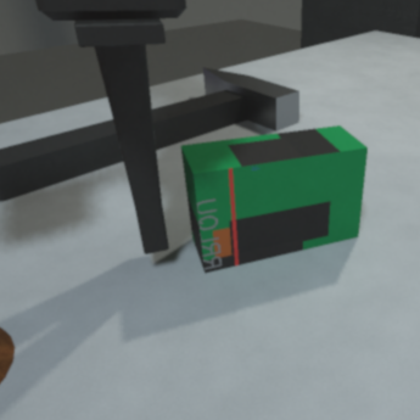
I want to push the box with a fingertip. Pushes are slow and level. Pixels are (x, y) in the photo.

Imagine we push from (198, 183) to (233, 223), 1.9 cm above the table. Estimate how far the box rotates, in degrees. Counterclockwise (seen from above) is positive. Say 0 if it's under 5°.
37
